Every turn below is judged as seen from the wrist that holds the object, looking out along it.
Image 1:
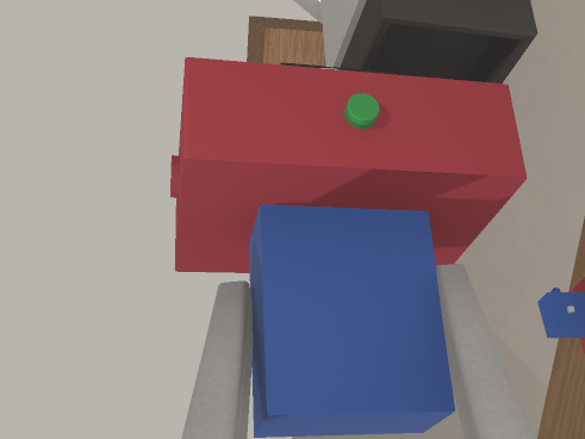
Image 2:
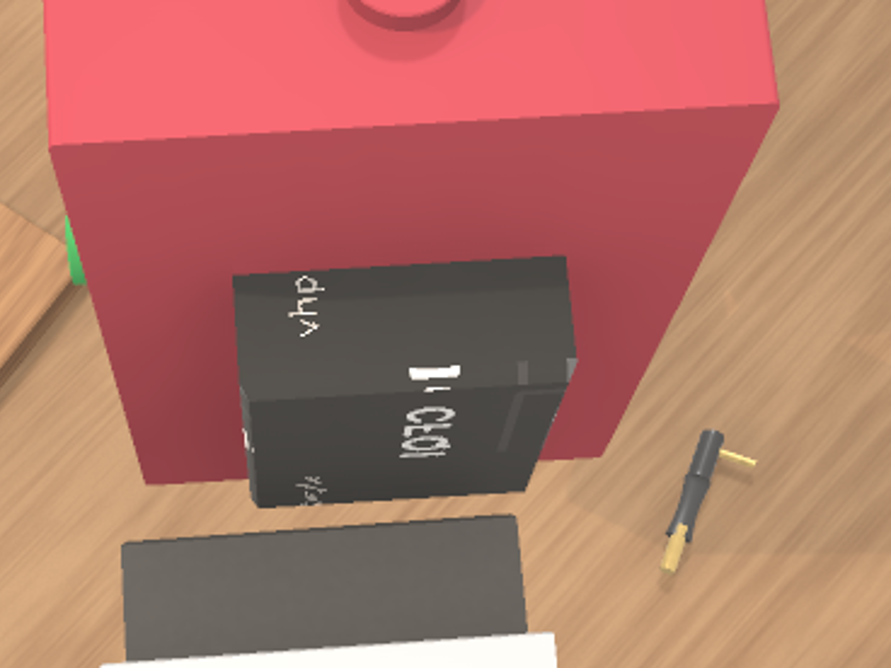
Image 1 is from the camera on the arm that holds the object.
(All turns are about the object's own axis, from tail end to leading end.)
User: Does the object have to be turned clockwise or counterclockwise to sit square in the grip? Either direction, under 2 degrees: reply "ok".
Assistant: counterclockwise
